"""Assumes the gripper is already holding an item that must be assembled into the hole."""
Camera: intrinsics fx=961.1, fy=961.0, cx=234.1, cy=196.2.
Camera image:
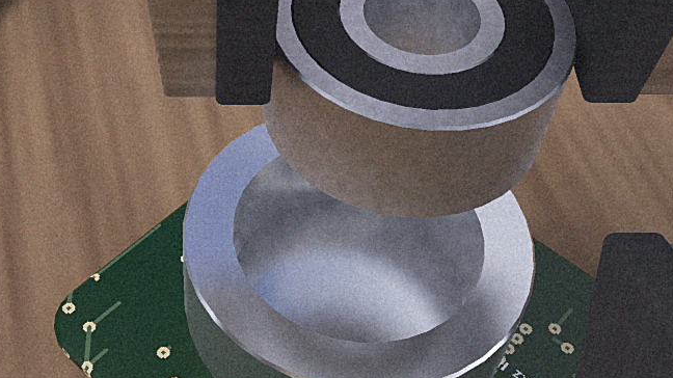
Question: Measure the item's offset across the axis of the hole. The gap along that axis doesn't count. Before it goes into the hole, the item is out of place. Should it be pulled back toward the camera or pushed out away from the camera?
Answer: Pulled back

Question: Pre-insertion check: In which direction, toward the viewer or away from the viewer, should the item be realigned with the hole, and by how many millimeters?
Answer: Toward the viewer, 3.6 mm

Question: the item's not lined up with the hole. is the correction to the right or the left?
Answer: to the left

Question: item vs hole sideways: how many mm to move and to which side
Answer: 1.9 mm, left
